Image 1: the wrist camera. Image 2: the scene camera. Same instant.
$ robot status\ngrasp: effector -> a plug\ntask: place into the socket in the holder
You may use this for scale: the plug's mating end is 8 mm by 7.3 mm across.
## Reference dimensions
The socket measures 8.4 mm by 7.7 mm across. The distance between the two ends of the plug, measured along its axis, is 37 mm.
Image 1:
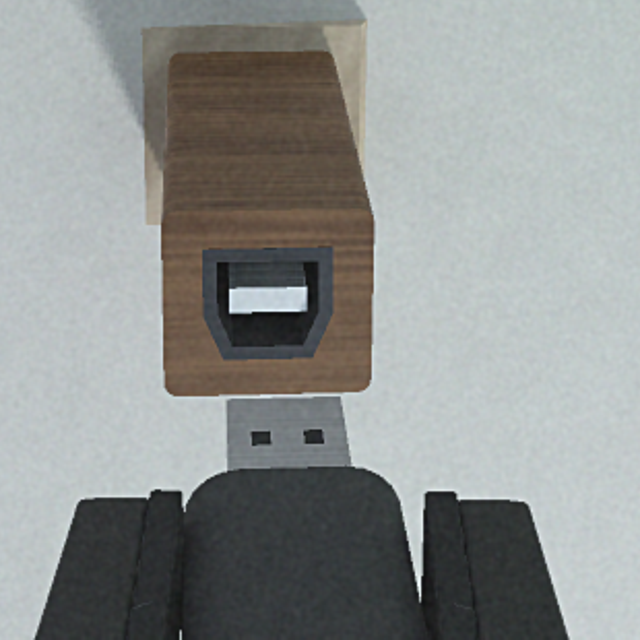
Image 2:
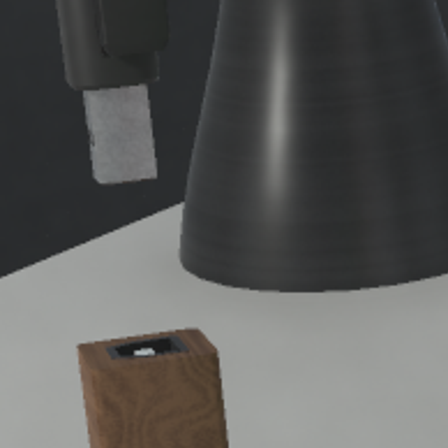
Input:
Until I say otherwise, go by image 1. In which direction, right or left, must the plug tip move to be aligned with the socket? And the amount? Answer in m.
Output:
0.0002 m left
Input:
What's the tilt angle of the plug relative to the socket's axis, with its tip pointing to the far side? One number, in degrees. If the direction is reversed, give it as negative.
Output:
0
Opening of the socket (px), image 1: [268, 304]
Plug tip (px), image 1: [283, 442]
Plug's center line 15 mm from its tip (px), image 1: [294, 566]
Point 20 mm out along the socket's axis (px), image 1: [279, 426]
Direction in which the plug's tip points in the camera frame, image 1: [-0.07, -0.30, 0.95]
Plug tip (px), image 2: [125, 178]
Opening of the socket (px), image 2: [145, 348]
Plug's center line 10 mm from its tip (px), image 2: [115, 99]
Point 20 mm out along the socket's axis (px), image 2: [127, 195]
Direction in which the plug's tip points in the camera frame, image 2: [0.10, 0.94, 0.33]
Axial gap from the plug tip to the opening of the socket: 0.0221 m
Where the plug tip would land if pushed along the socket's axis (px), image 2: [145, 348]
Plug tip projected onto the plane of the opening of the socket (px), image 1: [270, 304]
